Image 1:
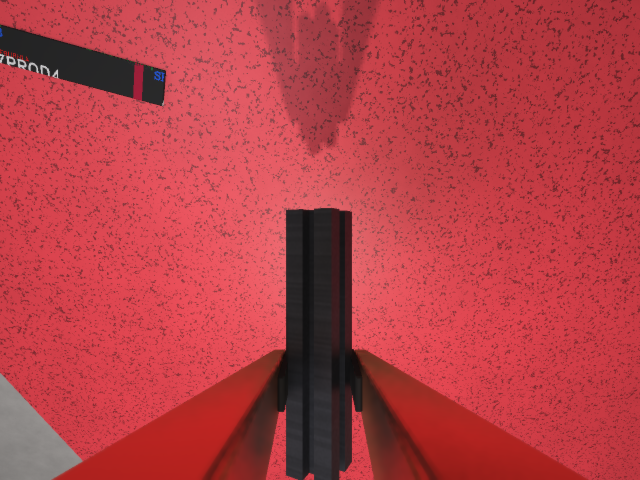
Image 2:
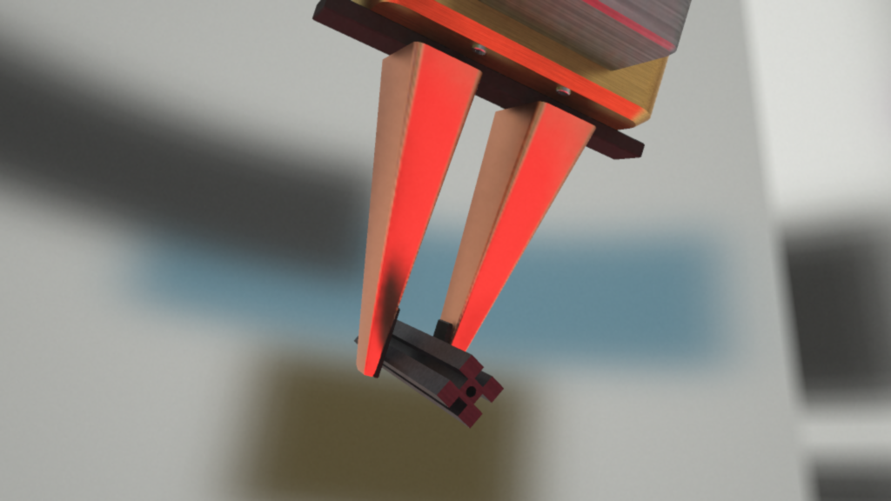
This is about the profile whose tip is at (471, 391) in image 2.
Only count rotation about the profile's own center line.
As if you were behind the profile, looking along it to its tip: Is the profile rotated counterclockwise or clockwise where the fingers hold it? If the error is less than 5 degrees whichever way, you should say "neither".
counterclockwise
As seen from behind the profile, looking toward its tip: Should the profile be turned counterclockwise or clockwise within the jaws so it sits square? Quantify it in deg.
clockwise, 27 degrees
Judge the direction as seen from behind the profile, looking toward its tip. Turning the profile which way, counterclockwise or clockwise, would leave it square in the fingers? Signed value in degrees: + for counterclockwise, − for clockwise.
-27
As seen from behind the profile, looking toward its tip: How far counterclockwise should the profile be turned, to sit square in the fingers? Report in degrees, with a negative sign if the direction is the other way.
-27
